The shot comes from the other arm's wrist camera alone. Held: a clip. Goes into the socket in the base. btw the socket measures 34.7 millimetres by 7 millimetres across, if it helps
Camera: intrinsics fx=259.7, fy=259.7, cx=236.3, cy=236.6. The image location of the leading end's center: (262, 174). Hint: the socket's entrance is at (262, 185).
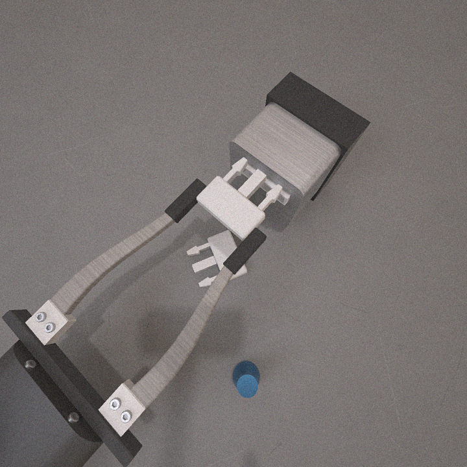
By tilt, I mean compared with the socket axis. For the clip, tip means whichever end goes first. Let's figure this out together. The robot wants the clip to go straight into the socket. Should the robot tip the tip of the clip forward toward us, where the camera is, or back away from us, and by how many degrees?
Back away from us, 4 degrees.
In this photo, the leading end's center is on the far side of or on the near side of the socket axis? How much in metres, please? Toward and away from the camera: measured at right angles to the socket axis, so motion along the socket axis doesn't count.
0.0123 m to the near side
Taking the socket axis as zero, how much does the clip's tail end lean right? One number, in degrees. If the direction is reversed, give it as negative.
0
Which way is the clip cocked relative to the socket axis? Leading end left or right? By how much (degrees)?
0 degrees
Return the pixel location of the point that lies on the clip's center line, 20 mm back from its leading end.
(240, 197)
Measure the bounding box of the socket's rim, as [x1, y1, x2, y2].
[242, 167, 284, 203]
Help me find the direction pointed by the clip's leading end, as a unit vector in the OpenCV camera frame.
[0.67, -0.73, 0.15]
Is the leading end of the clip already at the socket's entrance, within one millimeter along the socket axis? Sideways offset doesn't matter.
yes
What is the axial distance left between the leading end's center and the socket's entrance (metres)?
0.0006
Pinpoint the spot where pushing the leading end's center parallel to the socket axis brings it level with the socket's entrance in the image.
(263, 173)
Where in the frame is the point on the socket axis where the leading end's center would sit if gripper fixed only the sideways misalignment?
(262, 185)
